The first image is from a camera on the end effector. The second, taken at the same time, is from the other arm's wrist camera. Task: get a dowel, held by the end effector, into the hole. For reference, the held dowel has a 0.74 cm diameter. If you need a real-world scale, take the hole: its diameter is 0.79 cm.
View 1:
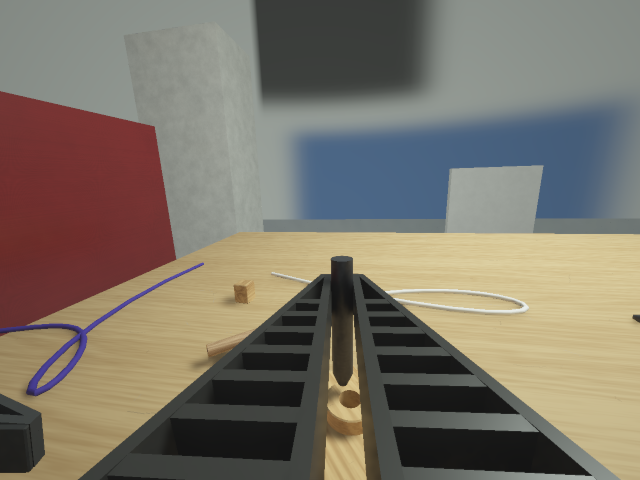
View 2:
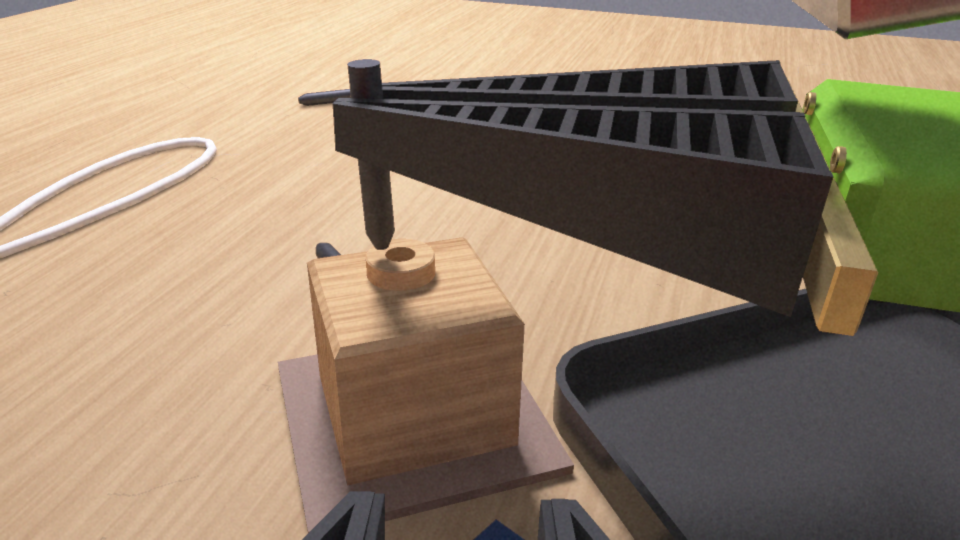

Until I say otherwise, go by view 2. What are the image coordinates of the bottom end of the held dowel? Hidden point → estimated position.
(381, 246)
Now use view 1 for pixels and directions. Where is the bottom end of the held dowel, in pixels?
(342, 382)
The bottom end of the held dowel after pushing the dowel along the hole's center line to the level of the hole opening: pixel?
(342, 389)
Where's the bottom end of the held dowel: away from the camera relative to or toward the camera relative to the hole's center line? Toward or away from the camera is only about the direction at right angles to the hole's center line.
Away
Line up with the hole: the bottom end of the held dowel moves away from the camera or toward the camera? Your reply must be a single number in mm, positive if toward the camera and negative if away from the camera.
4.0
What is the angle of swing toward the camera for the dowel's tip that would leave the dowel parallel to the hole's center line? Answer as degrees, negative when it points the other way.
-2
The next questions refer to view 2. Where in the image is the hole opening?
(400, 254)
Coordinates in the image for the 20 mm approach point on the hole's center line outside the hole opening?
(397, 183)
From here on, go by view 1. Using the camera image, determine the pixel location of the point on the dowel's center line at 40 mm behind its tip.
(342, 278)
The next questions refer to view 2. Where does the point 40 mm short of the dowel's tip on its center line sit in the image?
(366, 93)
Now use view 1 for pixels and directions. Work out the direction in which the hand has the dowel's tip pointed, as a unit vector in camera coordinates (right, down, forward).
[0.02, 0.98, 0.19]
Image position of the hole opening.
(350, 398)
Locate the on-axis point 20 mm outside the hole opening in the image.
(349, 348)
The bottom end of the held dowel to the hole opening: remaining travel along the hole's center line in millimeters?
3.0 mm
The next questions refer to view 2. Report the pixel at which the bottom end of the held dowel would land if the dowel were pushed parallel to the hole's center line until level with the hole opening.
(382, 257)
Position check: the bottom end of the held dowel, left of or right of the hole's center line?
Left
